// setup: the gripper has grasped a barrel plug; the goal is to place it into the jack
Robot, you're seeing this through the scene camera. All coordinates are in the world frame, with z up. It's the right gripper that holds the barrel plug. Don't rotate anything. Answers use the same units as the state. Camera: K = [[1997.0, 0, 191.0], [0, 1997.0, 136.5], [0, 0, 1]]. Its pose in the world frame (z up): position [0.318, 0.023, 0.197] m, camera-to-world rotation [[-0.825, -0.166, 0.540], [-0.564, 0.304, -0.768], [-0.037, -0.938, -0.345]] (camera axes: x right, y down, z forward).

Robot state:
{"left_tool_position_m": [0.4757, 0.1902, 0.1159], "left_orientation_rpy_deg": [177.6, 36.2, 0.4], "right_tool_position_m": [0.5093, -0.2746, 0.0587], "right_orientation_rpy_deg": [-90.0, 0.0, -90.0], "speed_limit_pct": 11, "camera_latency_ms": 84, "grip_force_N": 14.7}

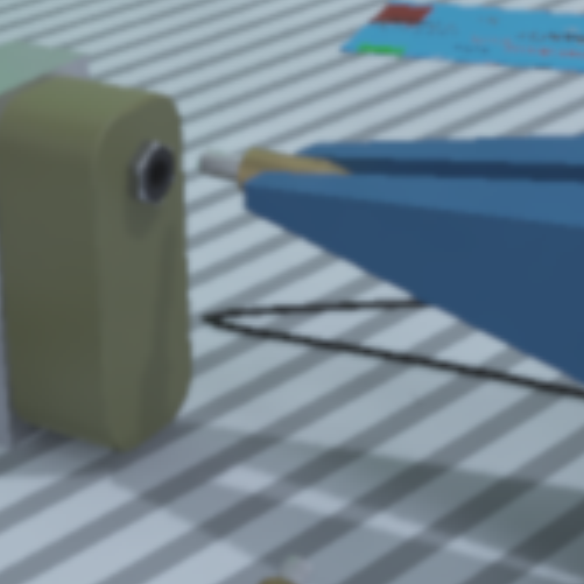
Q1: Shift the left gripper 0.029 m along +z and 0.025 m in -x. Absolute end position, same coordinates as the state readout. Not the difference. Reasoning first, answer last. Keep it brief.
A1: Now at [0.4757, 0.1902, 0.1159]
Move by [-0.0250, 0.0000, 0.0290]
x: 0.4757 - 0.0250 = 0.4507
y: 0.1902 + 0.0000 = 0.1902
z: 0.1159 + 0.0290 = 0.1449
Answer: [0.4507, 0.1902, 0.1449]
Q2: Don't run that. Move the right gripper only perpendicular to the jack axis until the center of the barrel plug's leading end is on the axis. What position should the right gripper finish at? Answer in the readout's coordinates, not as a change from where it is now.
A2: [0.5093, -0.2638, 0.0592]
